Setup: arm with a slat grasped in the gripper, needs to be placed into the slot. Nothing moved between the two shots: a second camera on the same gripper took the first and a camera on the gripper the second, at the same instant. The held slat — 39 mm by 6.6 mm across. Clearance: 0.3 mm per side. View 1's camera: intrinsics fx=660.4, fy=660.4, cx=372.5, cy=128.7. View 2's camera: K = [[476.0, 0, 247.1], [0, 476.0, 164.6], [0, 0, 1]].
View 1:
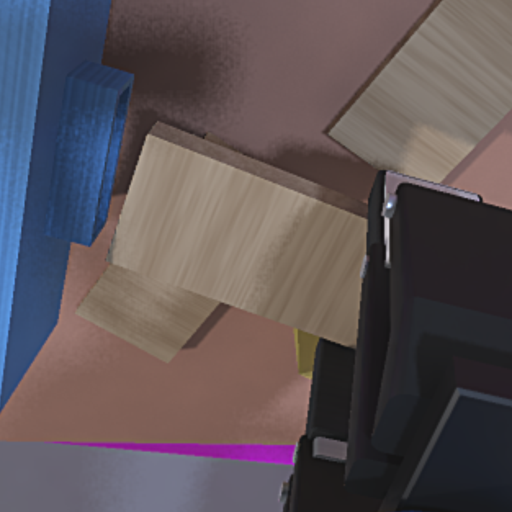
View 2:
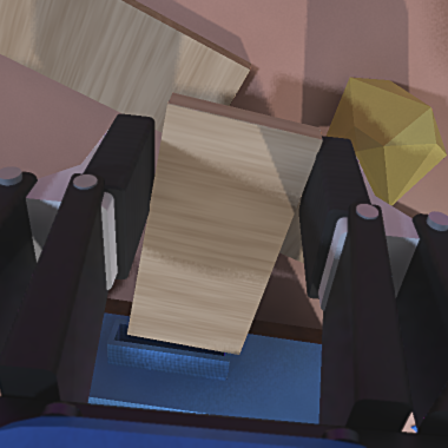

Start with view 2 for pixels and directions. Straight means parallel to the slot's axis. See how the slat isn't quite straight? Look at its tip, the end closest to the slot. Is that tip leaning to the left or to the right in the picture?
Left
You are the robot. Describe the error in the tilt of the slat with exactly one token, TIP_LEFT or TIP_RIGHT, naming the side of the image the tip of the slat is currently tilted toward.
TIP_LEFT
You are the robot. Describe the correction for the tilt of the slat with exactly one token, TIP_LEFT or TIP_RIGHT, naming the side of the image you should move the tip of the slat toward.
TIP_RIGHT
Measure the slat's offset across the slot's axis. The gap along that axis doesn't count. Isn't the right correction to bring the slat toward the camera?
No
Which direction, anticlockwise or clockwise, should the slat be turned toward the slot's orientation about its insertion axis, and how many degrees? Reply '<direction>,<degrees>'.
clockwise,2.0
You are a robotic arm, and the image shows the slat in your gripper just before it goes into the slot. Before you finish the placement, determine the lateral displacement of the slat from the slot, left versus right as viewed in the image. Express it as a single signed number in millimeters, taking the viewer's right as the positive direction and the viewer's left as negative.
+4.7 mm
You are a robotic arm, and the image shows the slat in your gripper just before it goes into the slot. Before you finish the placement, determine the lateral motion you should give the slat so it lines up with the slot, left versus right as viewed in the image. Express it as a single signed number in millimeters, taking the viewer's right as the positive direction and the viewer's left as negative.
-4.7 mm
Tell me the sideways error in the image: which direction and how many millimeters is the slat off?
Right, 4.7 mm
